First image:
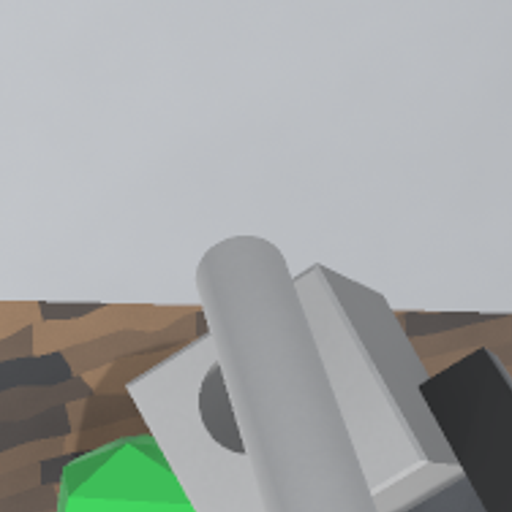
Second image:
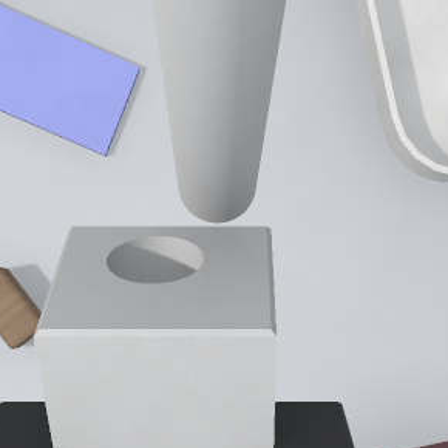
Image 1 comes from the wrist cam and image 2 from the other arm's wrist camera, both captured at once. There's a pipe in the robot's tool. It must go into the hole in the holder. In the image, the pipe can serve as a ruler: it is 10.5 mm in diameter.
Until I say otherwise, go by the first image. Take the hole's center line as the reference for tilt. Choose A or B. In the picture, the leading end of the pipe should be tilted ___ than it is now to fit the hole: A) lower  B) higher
A
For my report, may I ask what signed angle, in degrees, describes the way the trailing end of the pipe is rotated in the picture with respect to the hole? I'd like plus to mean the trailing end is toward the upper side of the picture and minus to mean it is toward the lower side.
-30°
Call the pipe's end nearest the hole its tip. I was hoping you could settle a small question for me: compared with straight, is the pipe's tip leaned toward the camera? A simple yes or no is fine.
No
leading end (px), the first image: [241, 275]
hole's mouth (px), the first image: [249, 401]
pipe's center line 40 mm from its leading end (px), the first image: [316, 500]
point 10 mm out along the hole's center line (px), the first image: [220, 396]
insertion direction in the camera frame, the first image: [0.21, -0.08, 0.97]
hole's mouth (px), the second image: [155, 258]
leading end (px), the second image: [217, 184]
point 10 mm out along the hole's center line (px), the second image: [150, 185]
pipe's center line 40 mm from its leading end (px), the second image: [218, 50]
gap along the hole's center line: 4.9 mm
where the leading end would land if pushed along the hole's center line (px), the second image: [217, 217]
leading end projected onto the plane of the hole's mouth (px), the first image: [255, 281]
